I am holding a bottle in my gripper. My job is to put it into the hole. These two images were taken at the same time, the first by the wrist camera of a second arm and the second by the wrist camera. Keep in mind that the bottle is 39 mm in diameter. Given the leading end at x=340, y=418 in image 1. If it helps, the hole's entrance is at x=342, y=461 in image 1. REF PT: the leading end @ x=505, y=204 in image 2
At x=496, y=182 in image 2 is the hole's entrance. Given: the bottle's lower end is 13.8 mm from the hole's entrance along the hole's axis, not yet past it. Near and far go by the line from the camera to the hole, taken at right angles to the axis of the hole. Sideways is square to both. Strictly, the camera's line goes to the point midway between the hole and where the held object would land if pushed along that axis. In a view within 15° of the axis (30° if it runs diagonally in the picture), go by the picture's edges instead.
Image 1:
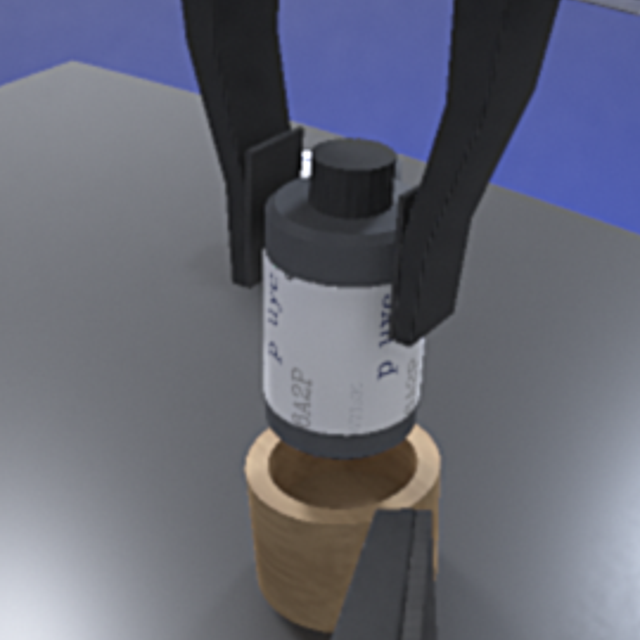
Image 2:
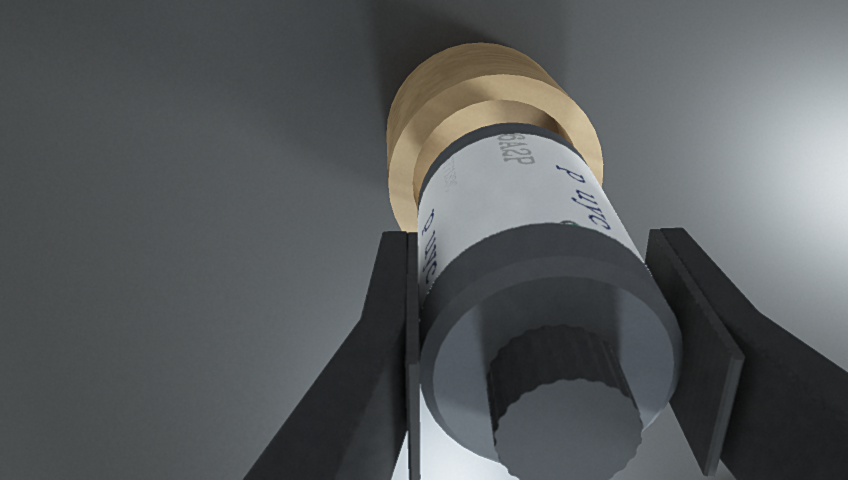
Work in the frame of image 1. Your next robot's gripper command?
Tilt the bottle's tail end 3 deg to the left, pivoting on its leading end. Then guide it straight in.
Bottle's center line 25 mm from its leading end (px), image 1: x=344, y=335
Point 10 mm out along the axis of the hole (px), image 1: x=341, y=430
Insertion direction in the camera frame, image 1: [-0.05, 0.76, 0.64]
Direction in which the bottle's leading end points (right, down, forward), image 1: [-0.11, 0.76, 0.64]
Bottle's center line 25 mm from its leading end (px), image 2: x=520, y=259
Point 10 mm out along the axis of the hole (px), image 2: x=502, y=198
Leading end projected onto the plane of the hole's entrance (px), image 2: x=496, y=181
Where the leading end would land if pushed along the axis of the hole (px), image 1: x=342, y=461

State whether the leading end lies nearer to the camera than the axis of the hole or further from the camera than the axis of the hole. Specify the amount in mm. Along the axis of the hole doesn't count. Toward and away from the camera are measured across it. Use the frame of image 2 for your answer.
0 mm

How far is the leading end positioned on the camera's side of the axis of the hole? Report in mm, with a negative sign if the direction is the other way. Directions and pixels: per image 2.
0
